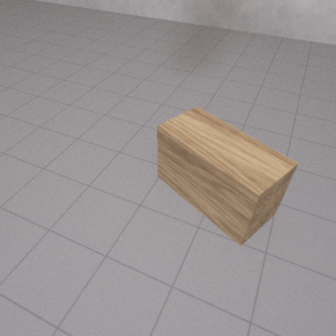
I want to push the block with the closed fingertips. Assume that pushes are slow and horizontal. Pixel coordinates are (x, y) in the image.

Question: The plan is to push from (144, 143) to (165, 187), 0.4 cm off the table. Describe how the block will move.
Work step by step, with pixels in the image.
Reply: In the image, it goes mostly down.
The center of mass is at (217, 170). Projected to the push's height, it's at (213, 190).
The push's line passes left of the center of mass.
Pushing down, left of the center of mass, turns it counterclockwise.
Answer: It slides, and turns counterclockwise by about 30° (seen from above).
